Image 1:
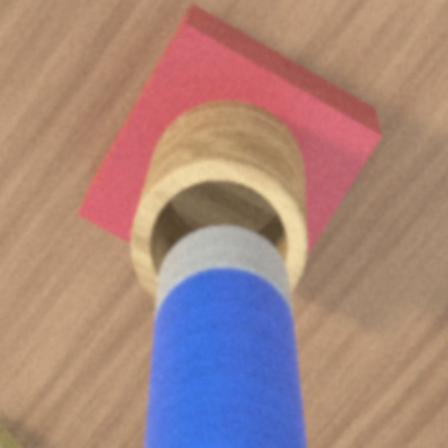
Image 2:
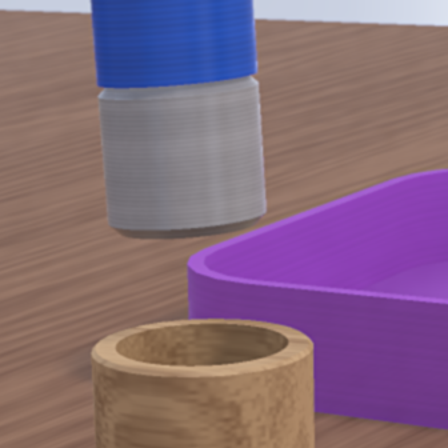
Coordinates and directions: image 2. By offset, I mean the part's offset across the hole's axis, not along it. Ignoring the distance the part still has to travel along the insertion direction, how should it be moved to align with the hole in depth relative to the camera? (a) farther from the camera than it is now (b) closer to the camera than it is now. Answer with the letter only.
b
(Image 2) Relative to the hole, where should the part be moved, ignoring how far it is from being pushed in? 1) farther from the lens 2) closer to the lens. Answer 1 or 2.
2
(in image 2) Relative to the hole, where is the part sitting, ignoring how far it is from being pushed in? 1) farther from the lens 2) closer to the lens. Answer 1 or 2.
1
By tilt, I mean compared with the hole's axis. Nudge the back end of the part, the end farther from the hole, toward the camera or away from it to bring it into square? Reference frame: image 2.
Toward the camera
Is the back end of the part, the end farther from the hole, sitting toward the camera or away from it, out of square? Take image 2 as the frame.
Away from it
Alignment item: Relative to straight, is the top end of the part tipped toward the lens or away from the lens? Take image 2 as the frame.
The top end is tipped 3° away from the lens.
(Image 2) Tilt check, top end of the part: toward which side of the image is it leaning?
Left
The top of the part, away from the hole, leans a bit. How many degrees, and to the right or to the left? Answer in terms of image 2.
2° to the left
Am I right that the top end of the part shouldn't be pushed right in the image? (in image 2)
No
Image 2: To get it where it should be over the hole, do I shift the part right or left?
right
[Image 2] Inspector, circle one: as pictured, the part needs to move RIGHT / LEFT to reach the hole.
Right
